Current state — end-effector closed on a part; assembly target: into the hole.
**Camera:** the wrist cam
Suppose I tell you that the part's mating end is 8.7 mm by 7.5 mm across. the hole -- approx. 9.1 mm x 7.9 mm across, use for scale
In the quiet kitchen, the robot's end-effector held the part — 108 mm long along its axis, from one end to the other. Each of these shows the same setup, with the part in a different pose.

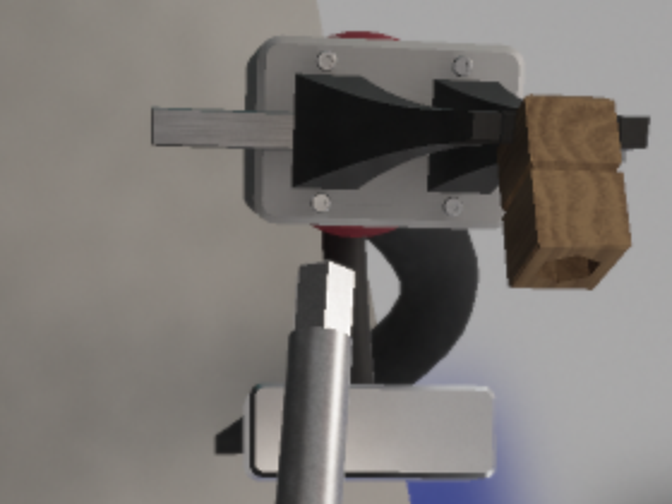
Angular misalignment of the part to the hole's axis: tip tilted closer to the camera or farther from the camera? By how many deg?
farther, 1.6°
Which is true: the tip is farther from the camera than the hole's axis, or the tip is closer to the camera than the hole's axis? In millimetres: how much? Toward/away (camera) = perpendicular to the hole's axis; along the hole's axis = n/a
closer, 7 mm

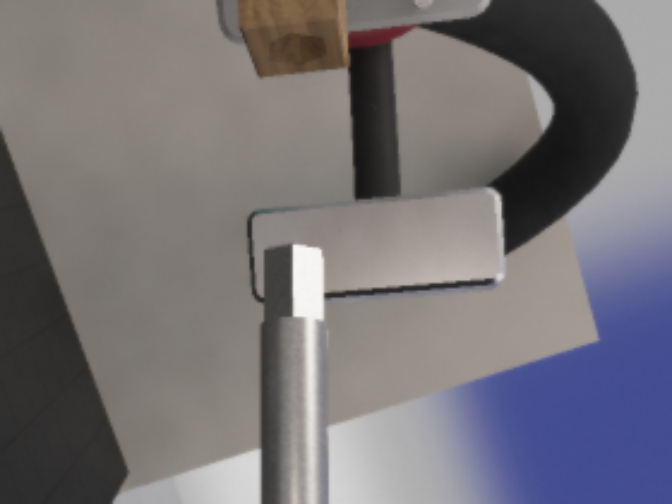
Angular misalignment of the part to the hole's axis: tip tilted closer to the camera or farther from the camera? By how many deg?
closer, 0.5°
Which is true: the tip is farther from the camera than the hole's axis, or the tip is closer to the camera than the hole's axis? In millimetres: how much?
farther, 1 mm

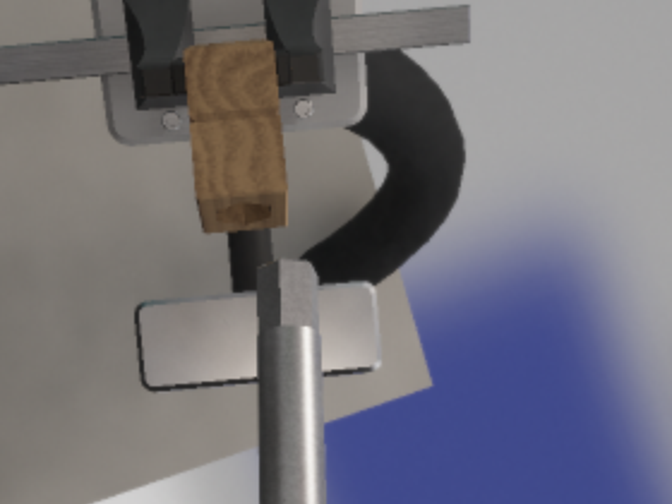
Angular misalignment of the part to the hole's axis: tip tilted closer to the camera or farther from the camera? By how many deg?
farther, 6.6°
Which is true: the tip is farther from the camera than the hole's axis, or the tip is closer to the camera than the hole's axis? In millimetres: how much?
closer, 8 mm

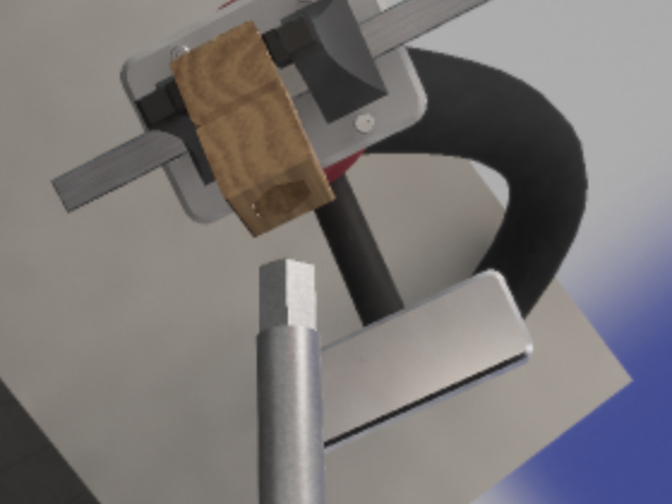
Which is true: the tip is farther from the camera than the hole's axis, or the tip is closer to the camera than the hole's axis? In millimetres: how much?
farther, 3 mm

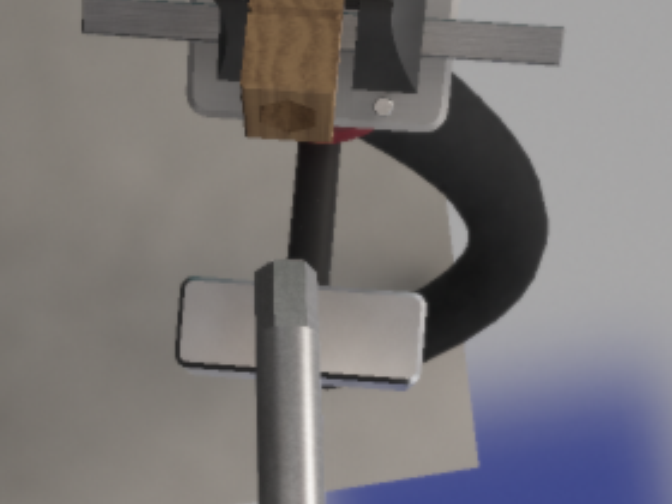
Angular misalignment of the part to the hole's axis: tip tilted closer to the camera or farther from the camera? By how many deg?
farther, 2.4°
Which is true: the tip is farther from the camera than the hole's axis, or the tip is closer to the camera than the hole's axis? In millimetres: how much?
farther, 1 mm

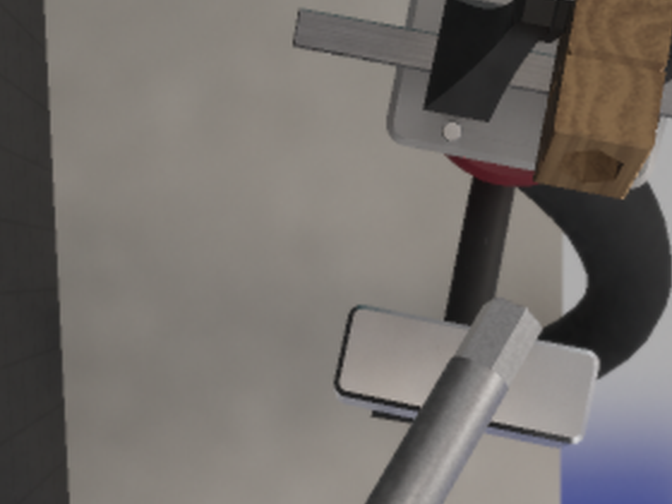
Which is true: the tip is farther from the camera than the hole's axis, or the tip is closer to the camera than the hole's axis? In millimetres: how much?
farther, 3 mm

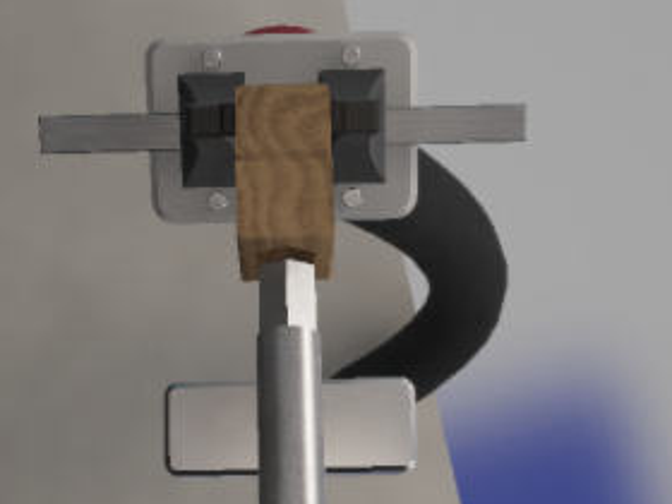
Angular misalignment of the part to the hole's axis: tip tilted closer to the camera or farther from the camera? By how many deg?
0.0°
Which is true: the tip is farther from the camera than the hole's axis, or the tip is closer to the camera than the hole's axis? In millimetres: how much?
0 mm

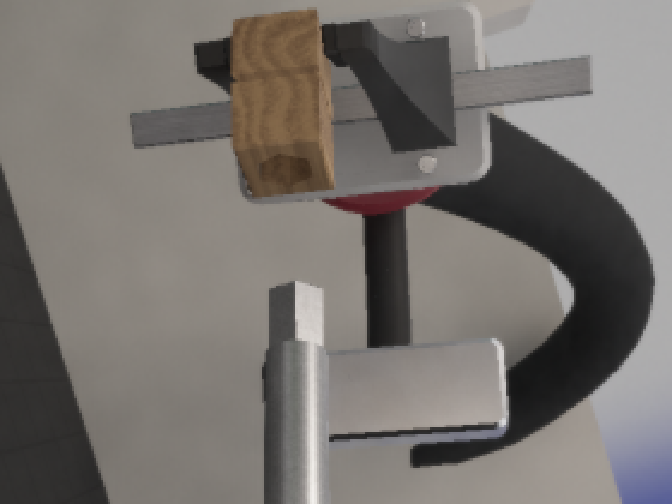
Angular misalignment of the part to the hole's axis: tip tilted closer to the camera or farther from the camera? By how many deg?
farther, 5.7°
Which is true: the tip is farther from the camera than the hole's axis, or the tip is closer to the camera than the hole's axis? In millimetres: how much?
0 mm
